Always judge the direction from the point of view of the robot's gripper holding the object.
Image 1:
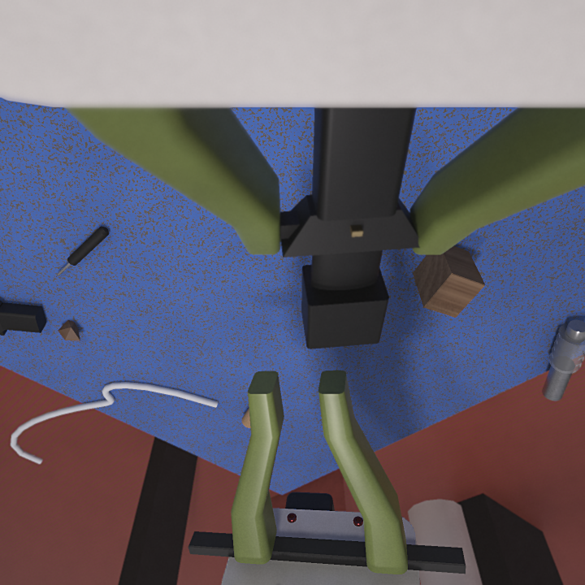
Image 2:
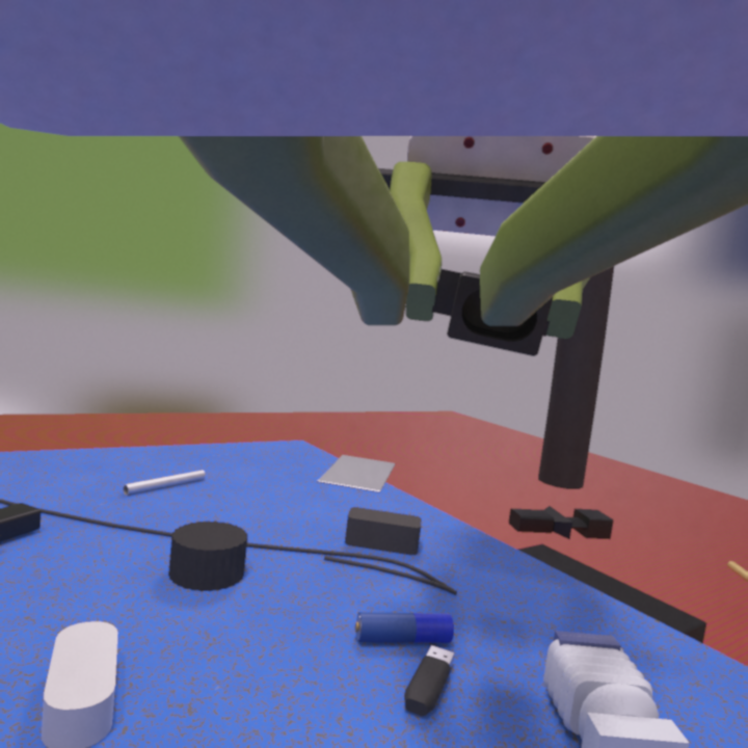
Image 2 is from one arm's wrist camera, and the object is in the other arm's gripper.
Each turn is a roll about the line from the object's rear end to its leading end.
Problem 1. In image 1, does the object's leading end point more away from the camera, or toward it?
away

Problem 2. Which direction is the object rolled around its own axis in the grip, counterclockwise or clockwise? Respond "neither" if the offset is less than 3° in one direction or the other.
counterclockwise

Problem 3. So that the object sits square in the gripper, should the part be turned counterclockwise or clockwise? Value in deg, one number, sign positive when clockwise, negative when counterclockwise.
5
